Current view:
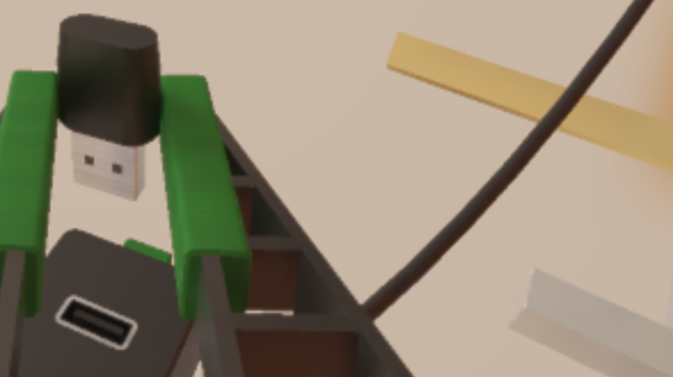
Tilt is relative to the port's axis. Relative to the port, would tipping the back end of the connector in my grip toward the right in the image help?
Yes
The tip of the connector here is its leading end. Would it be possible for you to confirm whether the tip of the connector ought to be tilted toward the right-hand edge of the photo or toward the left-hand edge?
It ought to be tilted toward the left-hand edge.
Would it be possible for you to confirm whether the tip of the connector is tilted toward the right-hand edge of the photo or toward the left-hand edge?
It is tilted toward the right-hand edge.
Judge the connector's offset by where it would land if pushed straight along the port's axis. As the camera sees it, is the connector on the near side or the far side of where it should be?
the far side
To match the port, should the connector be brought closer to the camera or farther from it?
Closer
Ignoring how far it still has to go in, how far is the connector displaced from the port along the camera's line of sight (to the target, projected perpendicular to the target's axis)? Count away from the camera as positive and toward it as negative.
+2.8 mm
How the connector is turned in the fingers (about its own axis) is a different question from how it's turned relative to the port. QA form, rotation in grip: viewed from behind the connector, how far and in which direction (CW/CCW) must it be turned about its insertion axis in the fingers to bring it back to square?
26° CCW
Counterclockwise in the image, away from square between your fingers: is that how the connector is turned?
No
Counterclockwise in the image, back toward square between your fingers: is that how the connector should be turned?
Yes
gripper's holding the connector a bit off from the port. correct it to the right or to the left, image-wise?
to the left
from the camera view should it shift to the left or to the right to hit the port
to the left
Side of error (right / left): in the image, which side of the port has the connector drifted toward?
Right
